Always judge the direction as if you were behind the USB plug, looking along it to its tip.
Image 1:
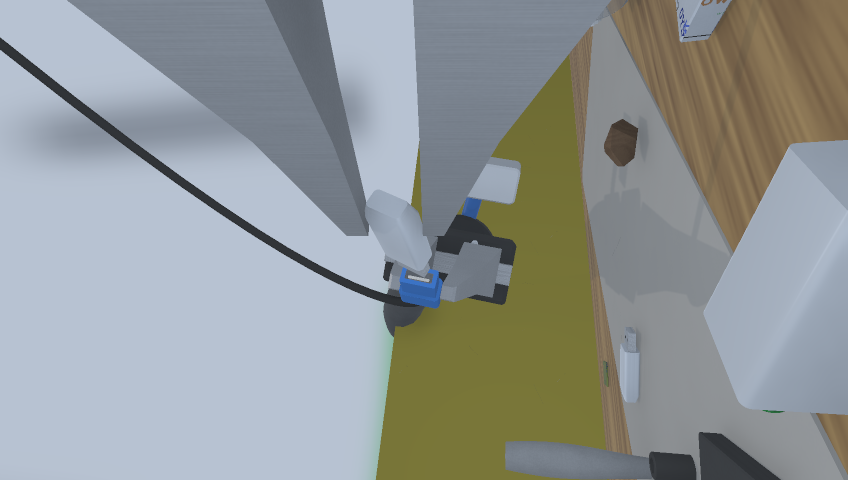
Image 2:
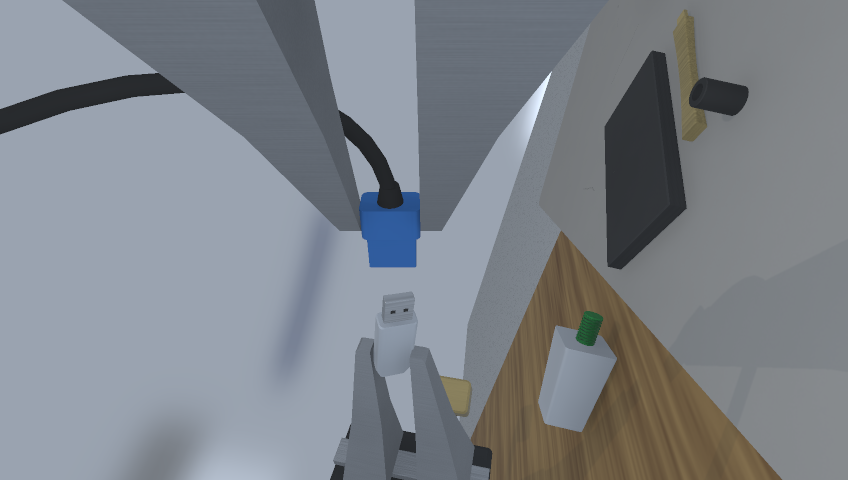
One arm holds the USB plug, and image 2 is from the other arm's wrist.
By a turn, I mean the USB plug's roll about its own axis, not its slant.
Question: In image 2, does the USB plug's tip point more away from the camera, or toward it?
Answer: toward
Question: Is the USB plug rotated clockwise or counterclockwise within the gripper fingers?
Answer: clockwise
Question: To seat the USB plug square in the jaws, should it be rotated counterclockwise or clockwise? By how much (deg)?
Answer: counterclockwise, 30 degrees
